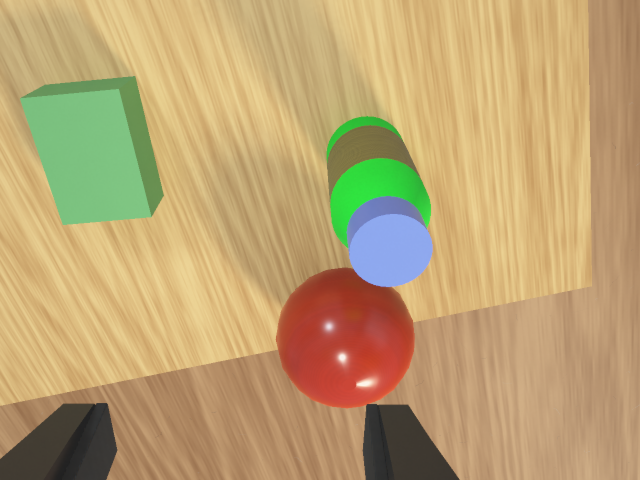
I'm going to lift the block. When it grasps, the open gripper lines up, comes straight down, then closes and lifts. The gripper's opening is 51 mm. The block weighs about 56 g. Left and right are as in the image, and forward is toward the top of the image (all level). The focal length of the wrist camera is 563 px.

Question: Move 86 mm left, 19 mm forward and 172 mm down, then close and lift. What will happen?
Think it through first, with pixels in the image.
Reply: Open fingertips: (33, 109) and (146, 110)
Their height above the table: 5 mm
Way in: clear.
The fingers overlap it by 20 mm from their tips.
Width at the pads: 43 mm
Once gripped, the pads press on it about 5° from head-on.
Weight: about 56 g
Center of mass: (98, 151), 17 mm horizontally from the middle of where it's gripped
The pads can hold that.
Answer: It's held firmly, and lifts cleanly.
